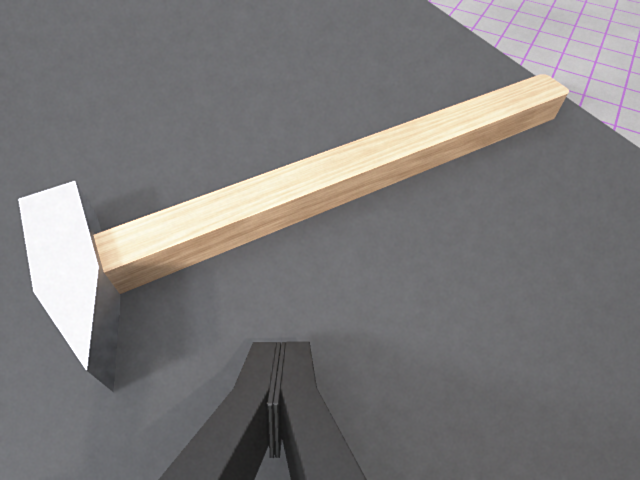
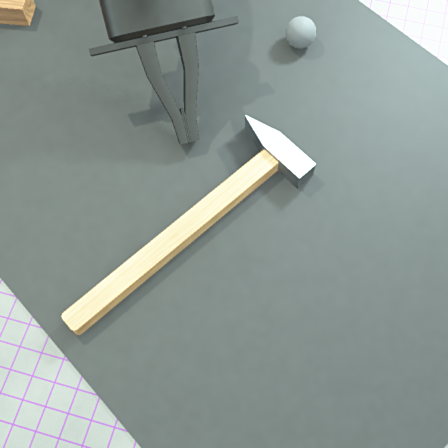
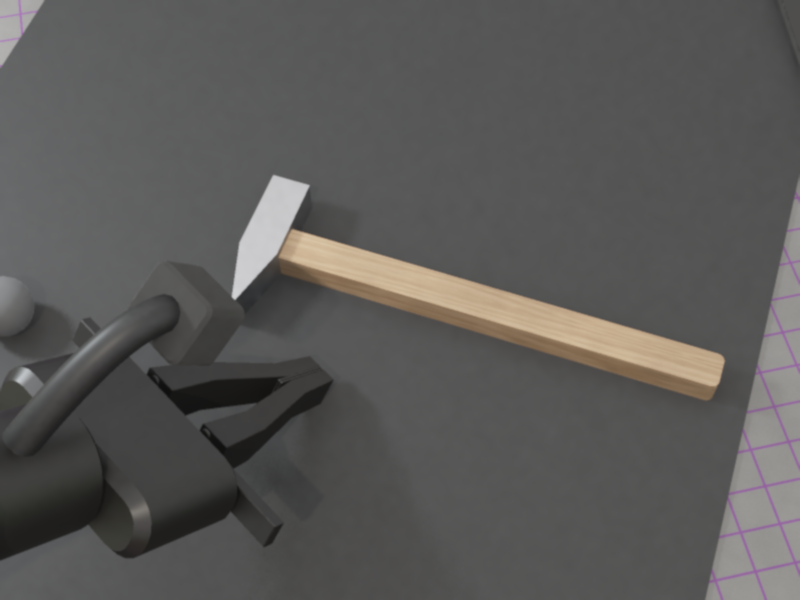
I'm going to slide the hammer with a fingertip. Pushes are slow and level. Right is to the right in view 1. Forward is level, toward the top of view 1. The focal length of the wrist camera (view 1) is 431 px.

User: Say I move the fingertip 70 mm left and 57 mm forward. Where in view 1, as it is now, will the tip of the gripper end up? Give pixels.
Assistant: [110, 221]

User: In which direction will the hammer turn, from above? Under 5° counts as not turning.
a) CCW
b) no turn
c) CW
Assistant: a
